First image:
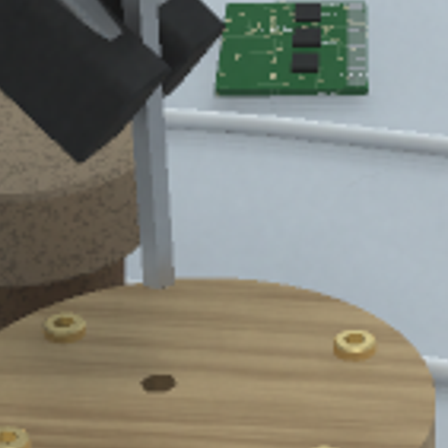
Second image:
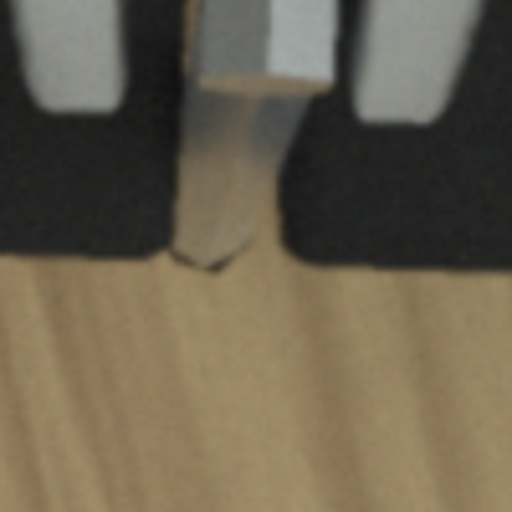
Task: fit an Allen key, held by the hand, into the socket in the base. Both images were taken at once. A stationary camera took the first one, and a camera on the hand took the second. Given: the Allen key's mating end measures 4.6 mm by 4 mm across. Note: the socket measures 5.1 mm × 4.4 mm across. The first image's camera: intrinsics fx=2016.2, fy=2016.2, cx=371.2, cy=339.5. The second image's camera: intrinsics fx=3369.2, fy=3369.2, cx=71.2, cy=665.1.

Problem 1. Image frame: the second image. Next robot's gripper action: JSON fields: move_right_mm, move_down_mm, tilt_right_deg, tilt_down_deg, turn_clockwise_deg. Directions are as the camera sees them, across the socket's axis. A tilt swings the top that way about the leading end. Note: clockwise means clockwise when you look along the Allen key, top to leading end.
{"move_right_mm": 0.6, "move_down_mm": -1.4, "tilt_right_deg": 0, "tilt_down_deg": 0, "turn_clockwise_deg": -16}
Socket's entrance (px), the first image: (158, 383)
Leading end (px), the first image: (159, 282)
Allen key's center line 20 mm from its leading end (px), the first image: (149, 139)
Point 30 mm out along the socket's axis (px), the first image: (144, 178)
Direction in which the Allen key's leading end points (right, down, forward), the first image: [0.01, 0.86, 0.51]
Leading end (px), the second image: (205, 220)
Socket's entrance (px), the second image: (206, 227)
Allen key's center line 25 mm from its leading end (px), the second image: (225, 151)
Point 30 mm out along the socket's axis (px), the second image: (229, 152)
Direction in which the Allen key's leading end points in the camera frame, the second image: [0.01, -0.02, 1.00]
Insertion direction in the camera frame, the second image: [0.01, -0.02, 1.00]
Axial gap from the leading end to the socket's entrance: 16 mm
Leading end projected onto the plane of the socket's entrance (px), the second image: (195, 254)
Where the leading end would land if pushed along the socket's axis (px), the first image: (166, 387)
